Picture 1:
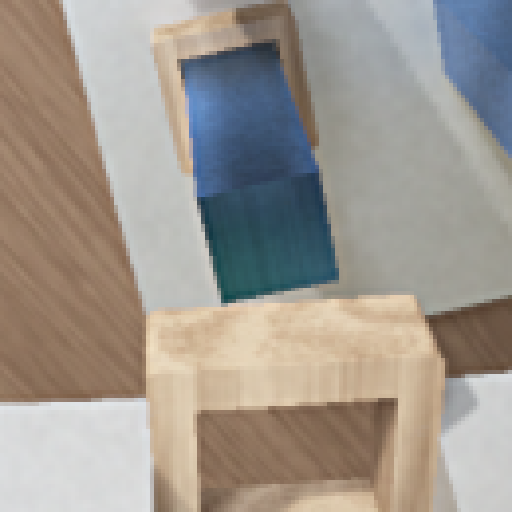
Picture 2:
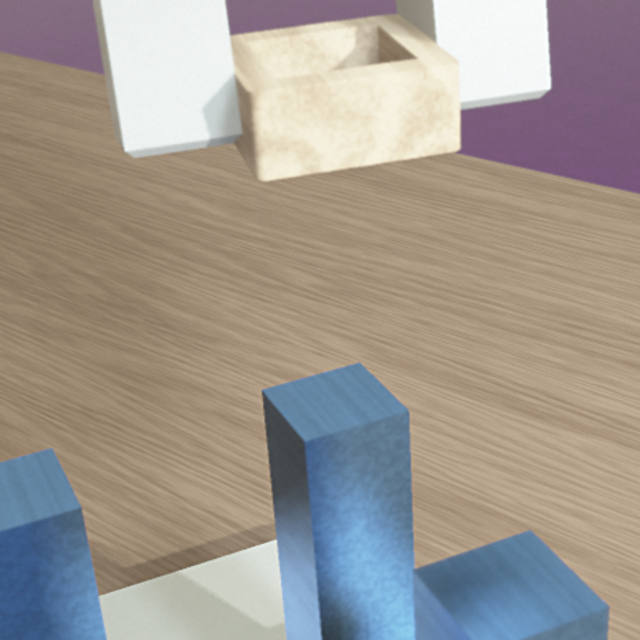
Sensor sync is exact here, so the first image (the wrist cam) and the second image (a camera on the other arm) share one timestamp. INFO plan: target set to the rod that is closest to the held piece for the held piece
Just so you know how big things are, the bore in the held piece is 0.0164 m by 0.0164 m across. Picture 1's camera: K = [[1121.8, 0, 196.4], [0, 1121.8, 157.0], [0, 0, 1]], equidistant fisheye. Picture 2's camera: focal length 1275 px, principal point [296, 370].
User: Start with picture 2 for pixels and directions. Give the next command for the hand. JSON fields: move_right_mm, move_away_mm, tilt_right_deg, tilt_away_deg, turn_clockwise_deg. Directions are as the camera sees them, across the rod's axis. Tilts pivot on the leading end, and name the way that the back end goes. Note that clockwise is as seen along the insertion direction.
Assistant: {"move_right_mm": -2.2, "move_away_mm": -0.2, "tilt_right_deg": 0, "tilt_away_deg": 0, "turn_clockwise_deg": -10}
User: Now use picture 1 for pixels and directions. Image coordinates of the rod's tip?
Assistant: [269, 240]
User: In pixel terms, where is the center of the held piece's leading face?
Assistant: [284, 414]
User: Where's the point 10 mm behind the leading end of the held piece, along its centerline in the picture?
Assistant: [296, 482]
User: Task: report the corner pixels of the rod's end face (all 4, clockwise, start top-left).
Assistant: [195, 197], [319, 171], [339, 280], [221, 305]
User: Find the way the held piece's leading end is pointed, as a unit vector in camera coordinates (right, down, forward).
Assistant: [-0.04, -0.37, 0.93]
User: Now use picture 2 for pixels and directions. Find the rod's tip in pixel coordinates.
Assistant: [333, 399]
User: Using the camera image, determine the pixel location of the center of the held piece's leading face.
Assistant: [334, 135]
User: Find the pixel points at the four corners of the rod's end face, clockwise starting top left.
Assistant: [261, 389], [359, 362], [409, 410], [304, 441]
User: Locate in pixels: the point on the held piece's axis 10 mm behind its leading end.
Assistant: [329, 52]
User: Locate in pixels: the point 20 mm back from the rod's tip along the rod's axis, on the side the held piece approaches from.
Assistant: [324, 264]
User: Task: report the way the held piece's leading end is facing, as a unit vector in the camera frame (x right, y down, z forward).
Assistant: [0.07, 0.87, 0.49]
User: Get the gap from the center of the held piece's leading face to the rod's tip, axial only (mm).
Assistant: 36.9 mm
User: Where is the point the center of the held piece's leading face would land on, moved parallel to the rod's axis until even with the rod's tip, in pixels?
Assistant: [350, 398]
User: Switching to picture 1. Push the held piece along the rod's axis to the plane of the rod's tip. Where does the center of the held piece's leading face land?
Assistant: [251, 238]
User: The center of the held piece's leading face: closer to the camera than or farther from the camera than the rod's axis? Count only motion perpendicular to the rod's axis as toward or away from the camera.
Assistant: closer
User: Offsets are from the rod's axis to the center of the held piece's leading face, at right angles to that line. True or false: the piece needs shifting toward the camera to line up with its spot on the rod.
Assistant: False
